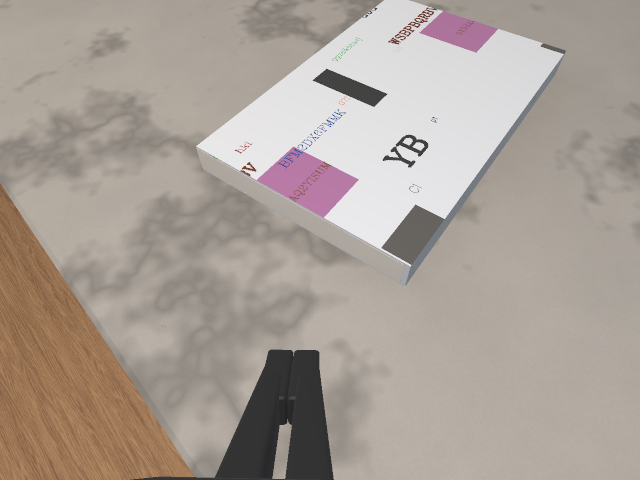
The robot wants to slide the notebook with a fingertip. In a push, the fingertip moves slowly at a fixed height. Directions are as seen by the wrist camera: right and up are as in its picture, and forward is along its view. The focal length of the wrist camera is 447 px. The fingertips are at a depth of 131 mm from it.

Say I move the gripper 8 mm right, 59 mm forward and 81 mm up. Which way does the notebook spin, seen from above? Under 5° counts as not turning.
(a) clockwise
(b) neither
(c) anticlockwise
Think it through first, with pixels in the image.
The push goes from (294, 361) to (321, 133).
In the image, it goes mostly up.
The center of mass is at (396, 106).
The push's line passes left of the center of mass.
Pushing up, left of the center of mass, turns it clockwise.
Answer: a
